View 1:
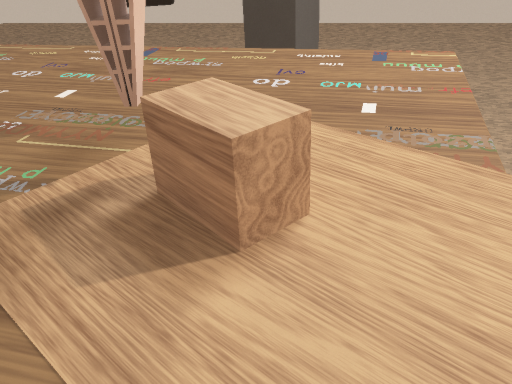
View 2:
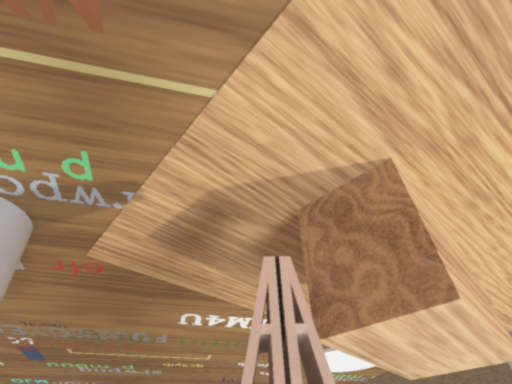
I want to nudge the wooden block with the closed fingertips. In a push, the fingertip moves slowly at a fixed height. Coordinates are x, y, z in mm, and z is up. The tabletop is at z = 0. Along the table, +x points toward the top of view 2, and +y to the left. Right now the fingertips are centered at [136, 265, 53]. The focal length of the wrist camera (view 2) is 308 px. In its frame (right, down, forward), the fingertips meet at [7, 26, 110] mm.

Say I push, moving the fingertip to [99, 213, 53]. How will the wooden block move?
It slides along with almost no turn.

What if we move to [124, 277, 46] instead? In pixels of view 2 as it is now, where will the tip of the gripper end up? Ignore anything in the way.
[242, 264]
